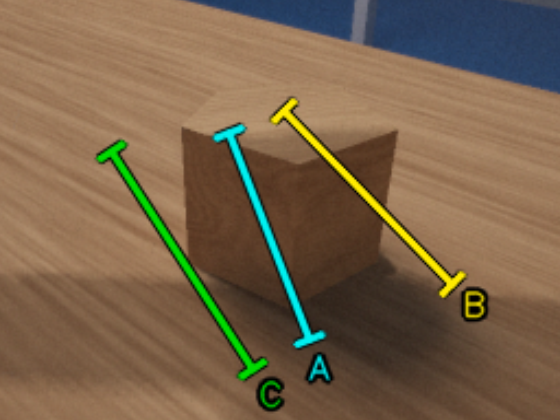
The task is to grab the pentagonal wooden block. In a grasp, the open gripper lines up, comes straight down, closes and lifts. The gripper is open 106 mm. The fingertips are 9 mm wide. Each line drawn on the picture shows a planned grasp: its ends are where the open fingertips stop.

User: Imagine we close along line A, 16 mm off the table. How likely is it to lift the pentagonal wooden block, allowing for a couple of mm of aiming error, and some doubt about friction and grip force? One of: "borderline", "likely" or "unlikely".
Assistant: likely
